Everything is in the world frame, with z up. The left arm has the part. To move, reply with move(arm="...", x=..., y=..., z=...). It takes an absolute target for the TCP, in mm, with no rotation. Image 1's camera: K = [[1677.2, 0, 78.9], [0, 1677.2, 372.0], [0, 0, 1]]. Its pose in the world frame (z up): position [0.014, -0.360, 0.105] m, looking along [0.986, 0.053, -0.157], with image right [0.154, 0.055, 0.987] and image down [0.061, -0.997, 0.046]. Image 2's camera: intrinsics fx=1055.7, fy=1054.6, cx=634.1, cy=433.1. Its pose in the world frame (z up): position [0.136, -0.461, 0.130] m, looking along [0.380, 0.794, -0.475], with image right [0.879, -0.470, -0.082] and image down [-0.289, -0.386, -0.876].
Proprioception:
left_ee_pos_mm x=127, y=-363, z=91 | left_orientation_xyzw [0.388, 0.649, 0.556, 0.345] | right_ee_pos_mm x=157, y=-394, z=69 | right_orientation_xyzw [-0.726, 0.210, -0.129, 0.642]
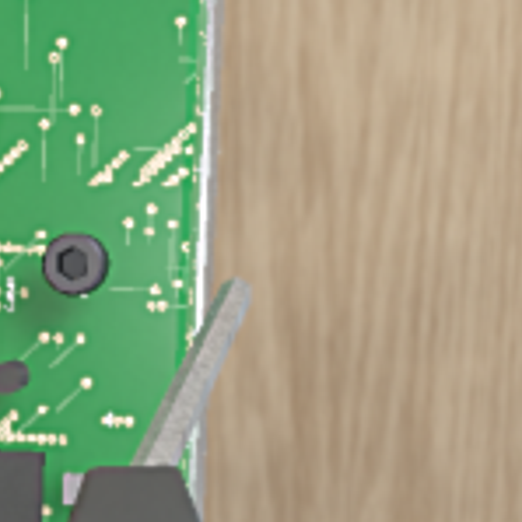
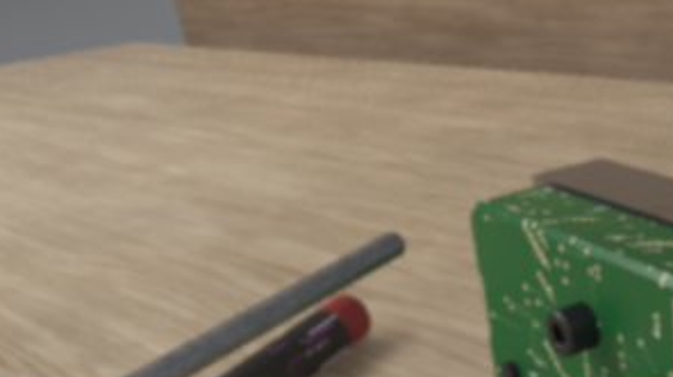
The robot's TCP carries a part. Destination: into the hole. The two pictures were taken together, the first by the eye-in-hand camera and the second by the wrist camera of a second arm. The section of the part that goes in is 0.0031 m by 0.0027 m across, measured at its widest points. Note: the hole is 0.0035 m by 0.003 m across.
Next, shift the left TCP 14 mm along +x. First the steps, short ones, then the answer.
Now at x=127, y=-363, z=91
Move by x=14, y=0, z=0
x: 127 + 14 = 141
y: -363 + 0 = -363
z: 91 + 0 = 91
Answer: move(arm="left", x=141, y=-363, z=91)
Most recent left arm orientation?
[0.388, 0.649, 0.556, 0.345]
